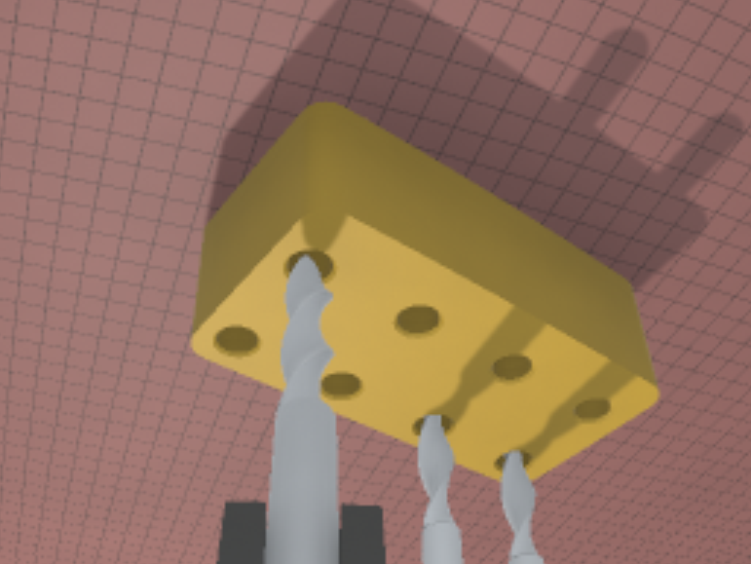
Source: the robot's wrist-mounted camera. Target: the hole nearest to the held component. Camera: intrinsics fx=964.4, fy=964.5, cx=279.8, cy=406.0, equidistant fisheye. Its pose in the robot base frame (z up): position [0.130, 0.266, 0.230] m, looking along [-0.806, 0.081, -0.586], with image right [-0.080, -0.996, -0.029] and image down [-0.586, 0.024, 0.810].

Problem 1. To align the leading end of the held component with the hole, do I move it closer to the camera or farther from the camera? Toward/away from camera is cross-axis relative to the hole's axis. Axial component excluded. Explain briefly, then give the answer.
Leading end at (309, 276), hole at (310, 268)
Gap along the axis ≈ 6.9 mm
Pushed straight in, it lands at (310, 258)
Its miss has a component of 10.5 px closer to the camera
Scale that way ≈ 2.56 px/mm
Offset = 10.5 / 2.56 = 4.1 mm
=> Farther

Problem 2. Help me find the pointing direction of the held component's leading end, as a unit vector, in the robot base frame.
[-0.38, 0.02, -0.92]

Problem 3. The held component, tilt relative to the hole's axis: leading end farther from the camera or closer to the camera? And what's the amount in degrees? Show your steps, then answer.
If it were straight, the held component would be seen about 46° from end-on
It's seen about 24° from end-on
Its rear end leans 46 - 24 = 22° closer to the camera, so its leading end points farther from the camera
=> Farther, 22°

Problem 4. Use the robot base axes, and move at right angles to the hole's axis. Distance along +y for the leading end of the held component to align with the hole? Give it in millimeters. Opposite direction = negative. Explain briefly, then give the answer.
Move right ≈ 0.0 mm, along [-0.06, -1.00, 0.00]
Move farther from the camera ≈ 4.1 mm, along [-1.00, 0.06, 0.00]
y: 0.0 × -1.0 + 4.1 × 0.06 = 0.2 mm
=> 0.2

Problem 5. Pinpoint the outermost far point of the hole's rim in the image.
(309, 284)

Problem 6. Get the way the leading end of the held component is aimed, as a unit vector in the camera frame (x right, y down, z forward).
[0.04, -0.52, 0.85]

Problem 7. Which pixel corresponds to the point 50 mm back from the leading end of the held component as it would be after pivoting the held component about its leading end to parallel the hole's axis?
(307, 431)

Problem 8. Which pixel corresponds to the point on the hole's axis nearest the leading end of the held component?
(309, 286)
